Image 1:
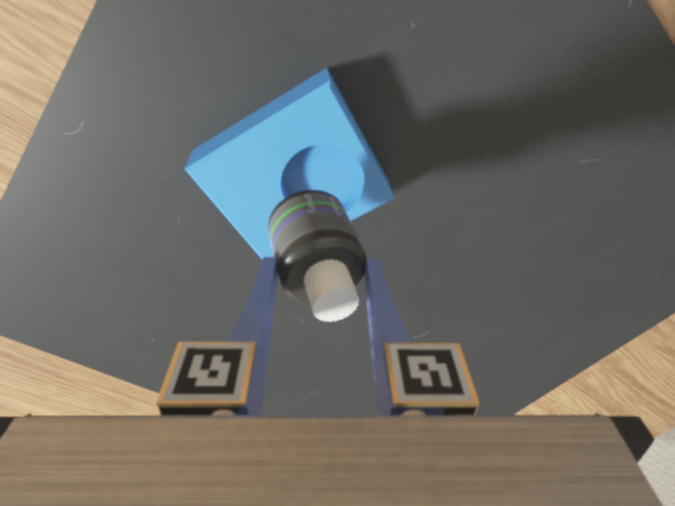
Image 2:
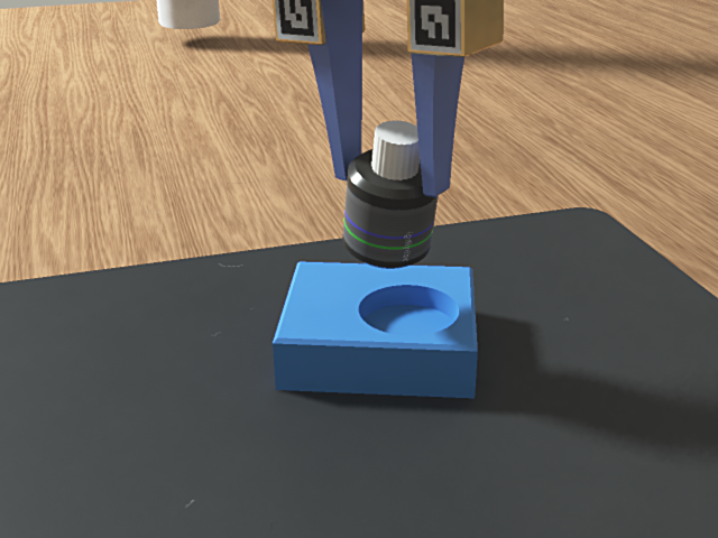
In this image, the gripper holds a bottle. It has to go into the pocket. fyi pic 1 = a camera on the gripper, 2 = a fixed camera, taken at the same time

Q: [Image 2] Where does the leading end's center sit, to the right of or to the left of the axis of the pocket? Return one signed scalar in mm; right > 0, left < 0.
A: -7.5

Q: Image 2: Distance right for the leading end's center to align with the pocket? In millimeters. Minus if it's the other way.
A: 7.5

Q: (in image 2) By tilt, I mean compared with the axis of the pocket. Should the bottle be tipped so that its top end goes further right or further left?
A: left

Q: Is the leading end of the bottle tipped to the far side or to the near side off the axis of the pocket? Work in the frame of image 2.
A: Far side

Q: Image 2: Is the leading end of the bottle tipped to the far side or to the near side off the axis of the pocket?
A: Far side

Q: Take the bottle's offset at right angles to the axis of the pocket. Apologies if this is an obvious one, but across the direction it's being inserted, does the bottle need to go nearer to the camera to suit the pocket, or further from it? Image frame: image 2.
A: nearer

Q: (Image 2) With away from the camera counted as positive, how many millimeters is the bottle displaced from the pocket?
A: 1.8 mm
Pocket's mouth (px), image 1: (322, 184)
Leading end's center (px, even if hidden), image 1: (306, 219)
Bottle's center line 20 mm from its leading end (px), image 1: (319, 256)
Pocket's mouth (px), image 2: (408, 309)
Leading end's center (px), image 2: (386, 245)
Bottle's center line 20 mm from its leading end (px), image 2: (392, 193)
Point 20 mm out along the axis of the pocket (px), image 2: (409, 254)
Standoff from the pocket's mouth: 22.1 mm
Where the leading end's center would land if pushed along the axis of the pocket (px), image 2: (385, 305)
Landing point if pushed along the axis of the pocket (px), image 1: (304, 190)
